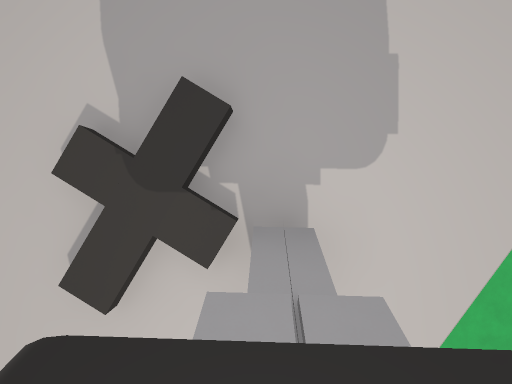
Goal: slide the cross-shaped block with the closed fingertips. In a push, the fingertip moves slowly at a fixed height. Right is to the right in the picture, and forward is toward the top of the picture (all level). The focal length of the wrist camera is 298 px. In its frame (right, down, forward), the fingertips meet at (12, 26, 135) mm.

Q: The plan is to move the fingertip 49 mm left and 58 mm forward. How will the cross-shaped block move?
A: It slides, and turns counterclockwise by about 50° (seen from above).
